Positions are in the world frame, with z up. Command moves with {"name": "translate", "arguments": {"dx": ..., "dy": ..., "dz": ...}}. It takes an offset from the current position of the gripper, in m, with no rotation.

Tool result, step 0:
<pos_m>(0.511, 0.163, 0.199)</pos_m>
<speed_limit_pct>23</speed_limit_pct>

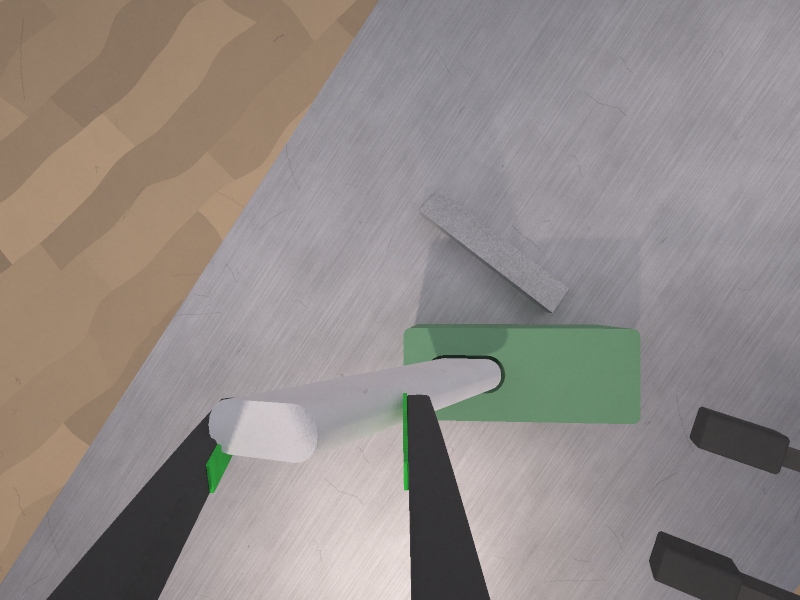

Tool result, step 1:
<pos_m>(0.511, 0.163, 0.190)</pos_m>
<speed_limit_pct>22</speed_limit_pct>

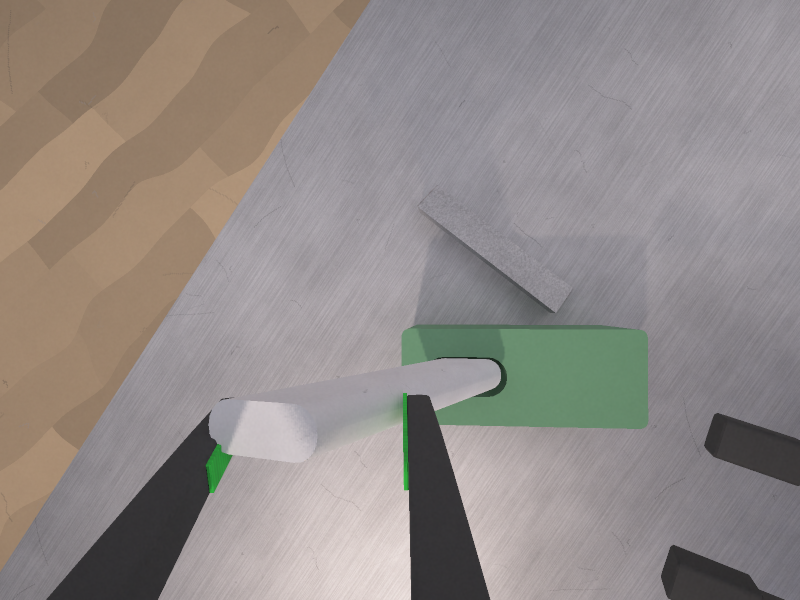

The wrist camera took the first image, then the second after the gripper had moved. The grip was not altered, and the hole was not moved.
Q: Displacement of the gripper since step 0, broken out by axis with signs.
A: (0.000, 0.000, -0.009)
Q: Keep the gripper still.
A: {"name": "translate", "arguments": {"dx": 0.000, "dy": 0.000, "dz": 0.000}}
